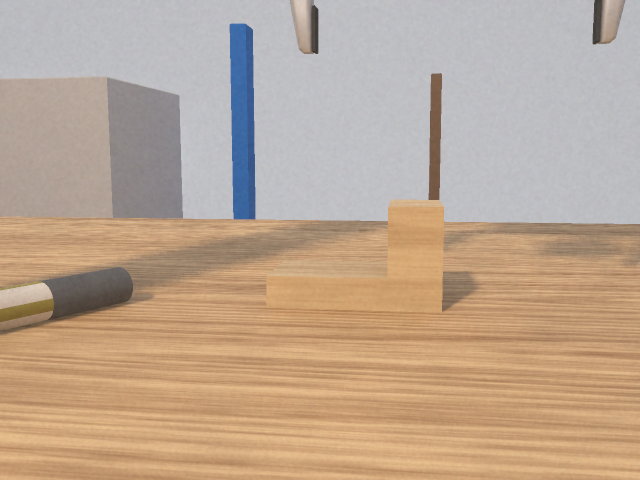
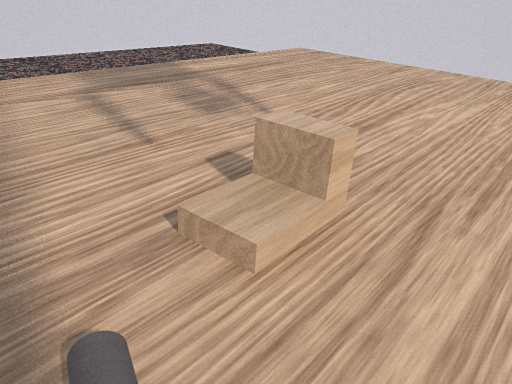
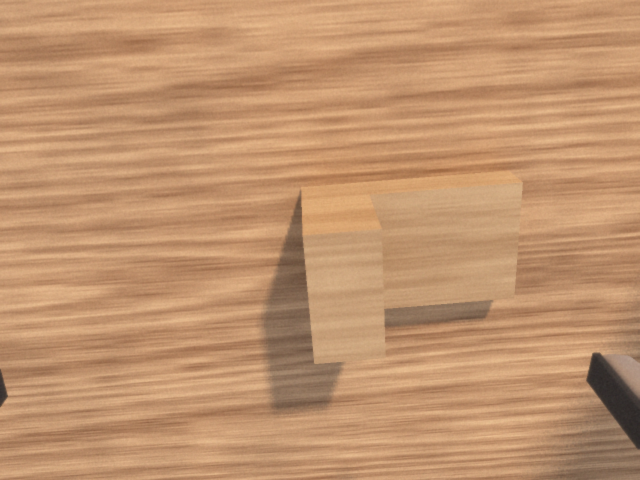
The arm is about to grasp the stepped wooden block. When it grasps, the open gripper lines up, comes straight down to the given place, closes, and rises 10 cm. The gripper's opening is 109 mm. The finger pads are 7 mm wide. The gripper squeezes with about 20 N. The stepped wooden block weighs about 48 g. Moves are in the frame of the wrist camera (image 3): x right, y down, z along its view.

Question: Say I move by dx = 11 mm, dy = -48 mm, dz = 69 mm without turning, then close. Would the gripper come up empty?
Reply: Yes.
